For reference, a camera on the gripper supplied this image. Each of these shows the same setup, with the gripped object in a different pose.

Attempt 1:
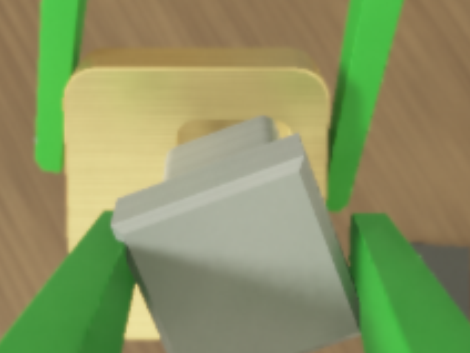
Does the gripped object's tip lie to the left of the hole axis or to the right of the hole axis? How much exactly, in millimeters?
0 mm
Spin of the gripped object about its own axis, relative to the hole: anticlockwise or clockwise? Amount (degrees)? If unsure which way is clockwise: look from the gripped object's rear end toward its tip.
anticlockwise, 21°
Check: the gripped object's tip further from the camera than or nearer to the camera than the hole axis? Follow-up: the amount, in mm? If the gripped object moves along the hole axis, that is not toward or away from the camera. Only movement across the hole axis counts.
nearer, 4 mm
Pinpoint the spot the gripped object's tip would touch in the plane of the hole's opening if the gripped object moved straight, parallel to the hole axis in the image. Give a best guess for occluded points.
(234, 145)
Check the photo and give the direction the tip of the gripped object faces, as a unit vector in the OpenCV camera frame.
[-0.01, -0.30, 0.95]

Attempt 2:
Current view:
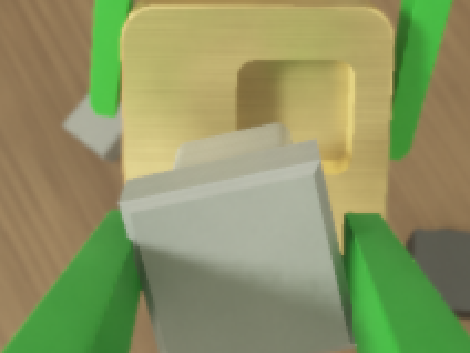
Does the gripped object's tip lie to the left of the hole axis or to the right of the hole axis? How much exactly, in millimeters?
left, 7 mm
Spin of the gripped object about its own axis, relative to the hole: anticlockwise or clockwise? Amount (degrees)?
anticlockwise, 13°
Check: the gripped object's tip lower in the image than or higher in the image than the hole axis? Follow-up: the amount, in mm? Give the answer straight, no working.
lower, 5 mm
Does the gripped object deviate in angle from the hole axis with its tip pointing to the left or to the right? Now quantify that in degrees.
right, 1°
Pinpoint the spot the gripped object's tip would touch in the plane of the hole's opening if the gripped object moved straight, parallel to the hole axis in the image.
(241, 153)
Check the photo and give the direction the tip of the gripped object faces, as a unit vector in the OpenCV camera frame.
[0.02, -0.27, 0.96]

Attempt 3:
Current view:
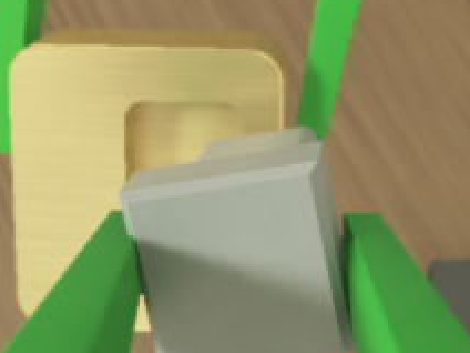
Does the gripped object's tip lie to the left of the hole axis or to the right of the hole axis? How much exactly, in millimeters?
right, 11 mm
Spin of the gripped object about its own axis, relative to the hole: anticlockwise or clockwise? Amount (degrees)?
anticlockwise, 12°
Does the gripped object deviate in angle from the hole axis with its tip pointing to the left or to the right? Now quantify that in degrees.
right, 3°
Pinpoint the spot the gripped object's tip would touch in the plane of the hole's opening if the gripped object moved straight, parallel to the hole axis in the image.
(272, 166)
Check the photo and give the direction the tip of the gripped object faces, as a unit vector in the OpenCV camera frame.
[0.14, -0.25, 0.96]

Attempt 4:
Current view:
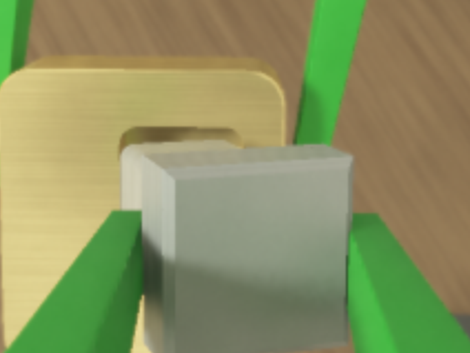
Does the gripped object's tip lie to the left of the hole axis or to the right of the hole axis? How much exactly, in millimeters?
0 mm
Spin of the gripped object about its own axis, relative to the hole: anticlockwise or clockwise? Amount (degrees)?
0°
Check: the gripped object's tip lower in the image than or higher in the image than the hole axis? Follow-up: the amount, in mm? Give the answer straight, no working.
0 mm
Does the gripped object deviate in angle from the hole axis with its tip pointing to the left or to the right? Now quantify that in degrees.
left, 20°
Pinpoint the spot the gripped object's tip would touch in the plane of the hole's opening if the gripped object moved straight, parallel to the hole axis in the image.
(180, 188)
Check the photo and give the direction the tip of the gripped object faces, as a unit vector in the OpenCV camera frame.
[-0.33, -0.17, 0.93]

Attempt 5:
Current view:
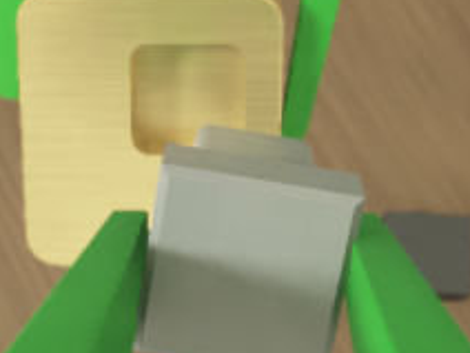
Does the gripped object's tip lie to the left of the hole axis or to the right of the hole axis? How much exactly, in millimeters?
right, 8 mm
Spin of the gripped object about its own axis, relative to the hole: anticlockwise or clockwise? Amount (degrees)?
clockwise, 9°
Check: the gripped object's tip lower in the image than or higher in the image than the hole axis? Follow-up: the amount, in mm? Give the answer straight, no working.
lower, 6 mm
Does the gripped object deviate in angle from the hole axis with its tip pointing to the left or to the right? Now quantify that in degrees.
0°
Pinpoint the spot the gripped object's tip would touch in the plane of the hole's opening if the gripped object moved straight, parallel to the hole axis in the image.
(246, 143)
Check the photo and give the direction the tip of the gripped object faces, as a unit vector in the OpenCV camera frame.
[0.02, -0.27, 0.96]

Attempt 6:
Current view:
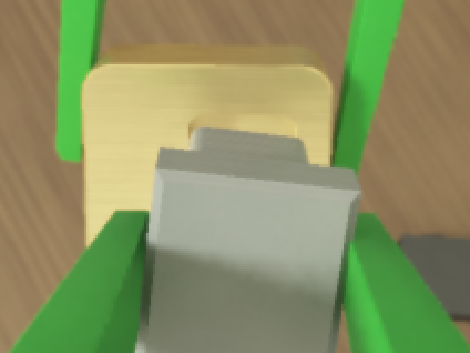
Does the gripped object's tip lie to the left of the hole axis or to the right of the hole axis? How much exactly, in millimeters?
0 mm
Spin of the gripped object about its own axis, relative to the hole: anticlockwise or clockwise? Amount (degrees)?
clockwise, 6°
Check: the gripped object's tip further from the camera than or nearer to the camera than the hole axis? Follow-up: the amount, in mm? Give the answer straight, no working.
nearer, 6 mm
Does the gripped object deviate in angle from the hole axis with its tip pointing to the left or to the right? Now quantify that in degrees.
left, 1°
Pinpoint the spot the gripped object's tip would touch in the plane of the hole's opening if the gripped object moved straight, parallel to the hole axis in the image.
(243, 130)
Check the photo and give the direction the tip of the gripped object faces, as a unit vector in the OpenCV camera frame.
[0.00, -0.27, 0.96]

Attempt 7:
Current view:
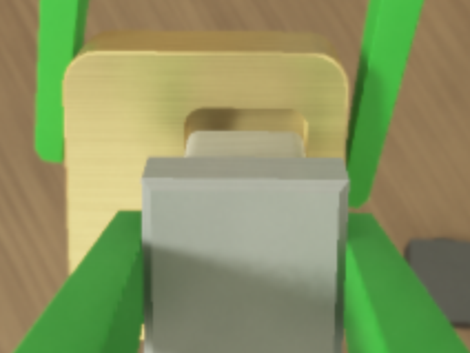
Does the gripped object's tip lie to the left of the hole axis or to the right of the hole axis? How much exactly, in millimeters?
0 mm
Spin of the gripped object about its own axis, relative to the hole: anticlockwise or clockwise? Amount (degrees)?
0°
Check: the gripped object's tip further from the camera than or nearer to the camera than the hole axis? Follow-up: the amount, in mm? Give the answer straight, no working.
0 mm
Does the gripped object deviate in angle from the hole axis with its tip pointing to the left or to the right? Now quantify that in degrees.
0°
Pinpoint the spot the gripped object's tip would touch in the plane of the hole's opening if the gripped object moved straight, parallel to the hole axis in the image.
(245, 167)
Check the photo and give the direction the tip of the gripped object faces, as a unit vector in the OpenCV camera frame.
[0.02, -0.27, 0.96]

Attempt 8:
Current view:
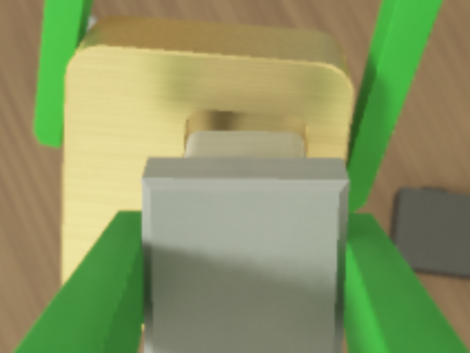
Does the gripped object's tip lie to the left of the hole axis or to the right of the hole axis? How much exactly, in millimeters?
0 mm
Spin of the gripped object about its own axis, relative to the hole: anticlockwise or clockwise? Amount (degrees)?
anticlockwise, 4°
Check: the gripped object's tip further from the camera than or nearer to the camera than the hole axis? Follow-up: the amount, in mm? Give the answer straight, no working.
nearer, 1 mm
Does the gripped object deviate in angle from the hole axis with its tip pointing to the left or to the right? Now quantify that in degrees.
left, 1°
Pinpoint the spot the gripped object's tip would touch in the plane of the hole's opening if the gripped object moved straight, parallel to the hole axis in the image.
(245, 165)
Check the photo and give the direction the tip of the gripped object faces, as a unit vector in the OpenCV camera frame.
[0.02, -0.27, 0.96]
